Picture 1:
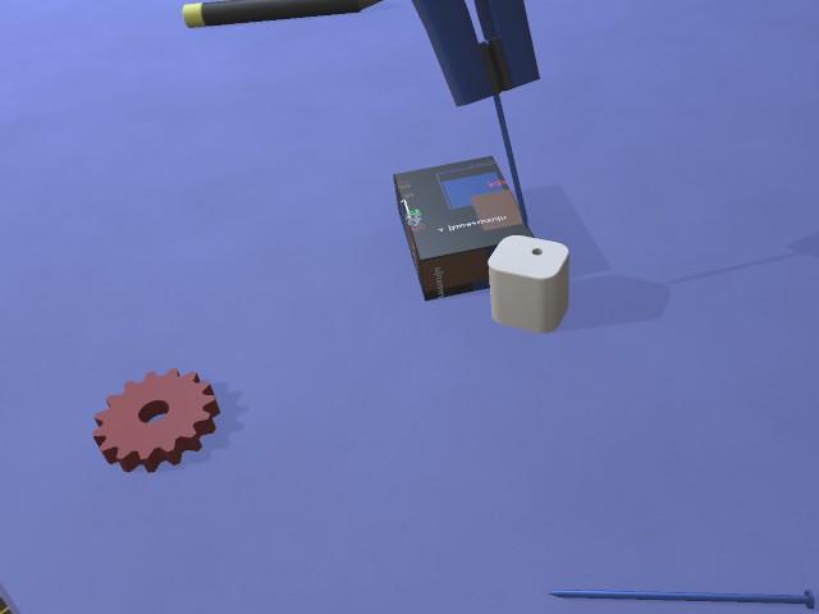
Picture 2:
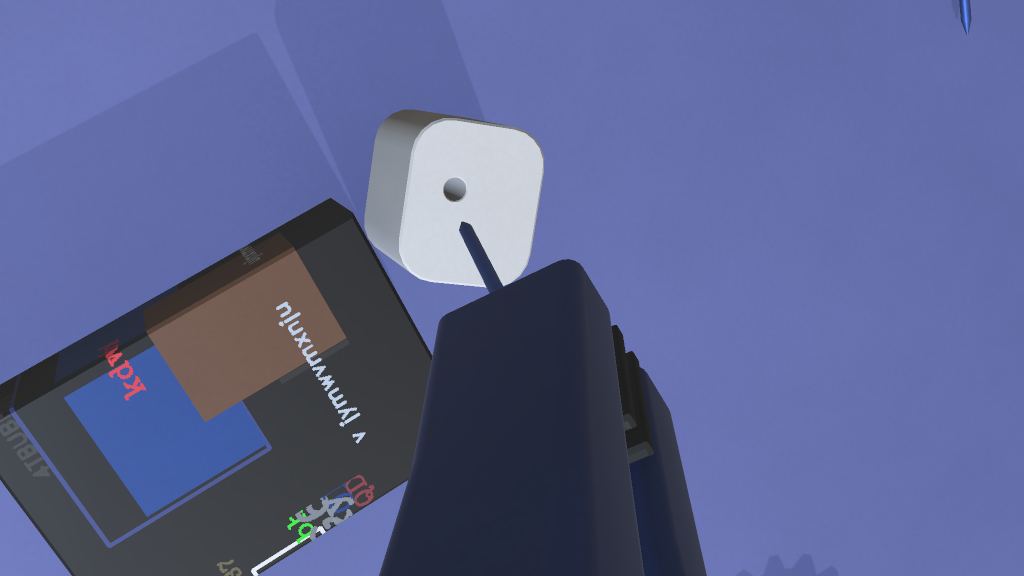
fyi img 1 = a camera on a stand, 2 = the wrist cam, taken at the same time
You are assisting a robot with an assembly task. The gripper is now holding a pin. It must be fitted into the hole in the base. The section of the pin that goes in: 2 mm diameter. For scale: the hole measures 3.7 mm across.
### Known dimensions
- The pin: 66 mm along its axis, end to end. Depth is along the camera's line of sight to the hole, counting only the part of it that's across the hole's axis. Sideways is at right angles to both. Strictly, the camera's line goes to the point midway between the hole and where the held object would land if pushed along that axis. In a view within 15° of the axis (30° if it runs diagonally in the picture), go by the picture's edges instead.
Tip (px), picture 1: [527, 228]
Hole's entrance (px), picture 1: [537, 251]
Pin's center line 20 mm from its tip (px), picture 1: [515, 176]
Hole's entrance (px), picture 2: [455, 189]
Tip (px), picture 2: [462, 222]
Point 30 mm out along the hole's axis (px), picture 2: [521, 216]
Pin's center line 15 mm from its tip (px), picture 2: [481, 260]
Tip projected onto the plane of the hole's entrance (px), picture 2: [446, 214]
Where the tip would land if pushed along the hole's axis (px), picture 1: [527, 248]

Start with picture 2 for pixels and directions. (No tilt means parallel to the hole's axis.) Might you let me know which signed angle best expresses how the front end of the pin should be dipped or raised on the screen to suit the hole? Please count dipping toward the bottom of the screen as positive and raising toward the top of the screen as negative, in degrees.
+14°

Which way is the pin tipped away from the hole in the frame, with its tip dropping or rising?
rising

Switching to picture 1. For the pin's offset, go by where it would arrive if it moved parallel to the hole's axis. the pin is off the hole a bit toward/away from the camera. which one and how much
away, 2.3 mm

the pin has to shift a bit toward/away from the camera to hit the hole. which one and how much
toward, 2.3 mm
